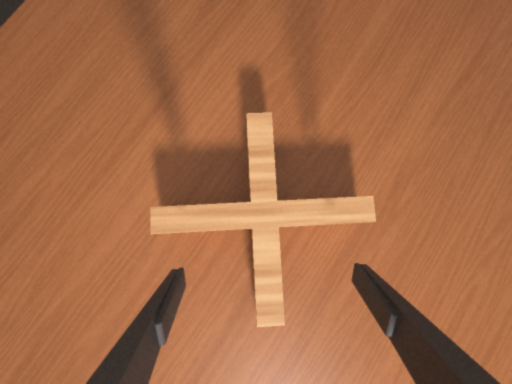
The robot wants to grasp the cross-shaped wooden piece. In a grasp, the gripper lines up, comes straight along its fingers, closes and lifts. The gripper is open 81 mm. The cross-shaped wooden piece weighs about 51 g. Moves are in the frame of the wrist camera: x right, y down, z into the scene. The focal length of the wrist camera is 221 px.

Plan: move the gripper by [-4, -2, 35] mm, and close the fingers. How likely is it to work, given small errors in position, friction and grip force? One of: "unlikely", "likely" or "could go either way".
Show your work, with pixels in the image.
Open fingertips: [197, 251] and [323, 248]
Their height above the table: 10 mm
Way in: clear.
The fingers overlap it by 16 mm from their tips.
Width at the pads: 15 mm
Once gripped, the pads press on it head-on.
Weight: about 51 g
Center of mass: [263, 214]
The pads can hold that.
Answer: likely

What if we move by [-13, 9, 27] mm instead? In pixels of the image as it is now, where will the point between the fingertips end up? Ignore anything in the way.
[244, 272]

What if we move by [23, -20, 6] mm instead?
[314, 229]

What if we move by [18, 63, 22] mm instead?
[298, 367]
